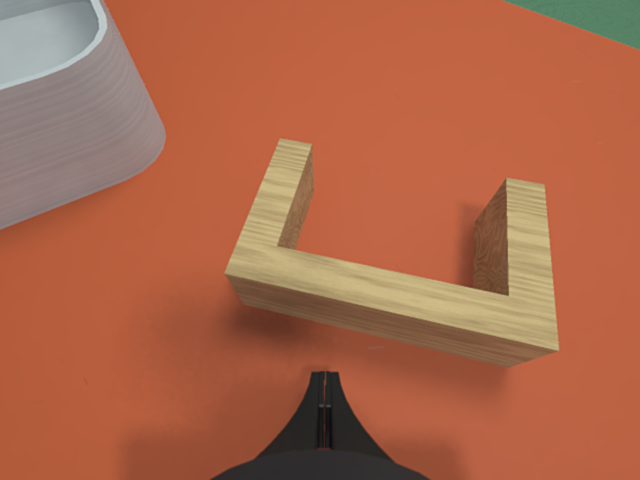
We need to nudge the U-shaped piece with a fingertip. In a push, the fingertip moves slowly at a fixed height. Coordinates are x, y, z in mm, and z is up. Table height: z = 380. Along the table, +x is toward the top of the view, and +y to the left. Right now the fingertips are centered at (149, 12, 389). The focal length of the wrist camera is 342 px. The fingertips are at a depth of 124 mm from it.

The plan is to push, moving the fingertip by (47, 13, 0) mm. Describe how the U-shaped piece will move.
It slides, and turns clockwise by about 15° (seen from above).
